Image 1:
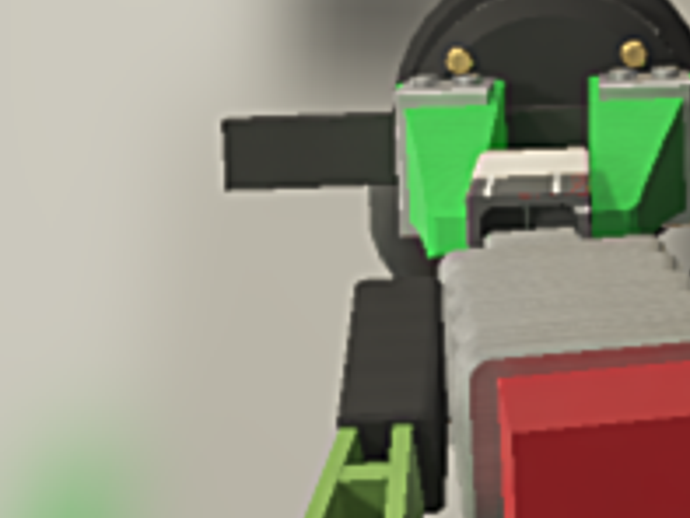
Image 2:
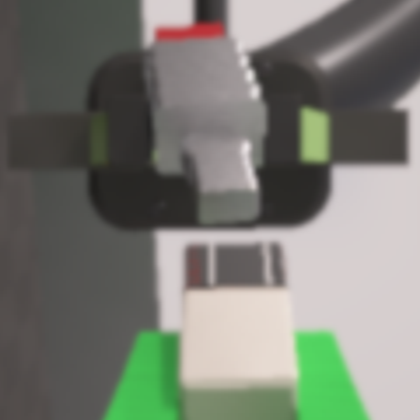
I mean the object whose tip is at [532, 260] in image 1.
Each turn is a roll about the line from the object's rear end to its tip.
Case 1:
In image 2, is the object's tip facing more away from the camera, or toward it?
Toward
